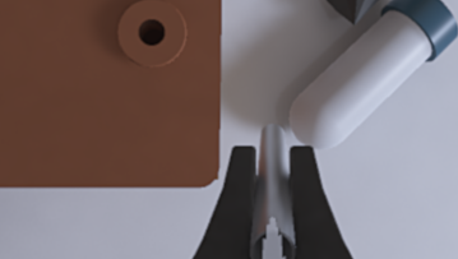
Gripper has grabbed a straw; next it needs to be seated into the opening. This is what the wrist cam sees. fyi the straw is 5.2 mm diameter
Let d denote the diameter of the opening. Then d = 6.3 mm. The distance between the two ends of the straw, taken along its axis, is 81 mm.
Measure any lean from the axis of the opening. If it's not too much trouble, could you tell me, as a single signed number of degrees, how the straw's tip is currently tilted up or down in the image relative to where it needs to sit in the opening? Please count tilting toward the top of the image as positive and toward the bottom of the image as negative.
+7°
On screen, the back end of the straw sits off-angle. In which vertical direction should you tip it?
Up
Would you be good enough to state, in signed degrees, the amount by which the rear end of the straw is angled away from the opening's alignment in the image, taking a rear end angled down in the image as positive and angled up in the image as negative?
+7°
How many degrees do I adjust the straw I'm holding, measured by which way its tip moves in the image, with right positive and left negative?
-7°
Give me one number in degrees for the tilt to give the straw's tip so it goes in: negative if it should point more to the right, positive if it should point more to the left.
+7°
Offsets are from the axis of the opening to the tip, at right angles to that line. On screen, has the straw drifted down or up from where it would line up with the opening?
Down
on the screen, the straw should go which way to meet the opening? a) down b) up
b
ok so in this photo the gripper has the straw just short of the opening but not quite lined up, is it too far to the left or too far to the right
too far to the right
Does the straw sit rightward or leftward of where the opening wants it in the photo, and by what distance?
Rightward, 25 mm
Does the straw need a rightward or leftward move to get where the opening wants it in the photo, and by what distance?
Leftward, 25 mm
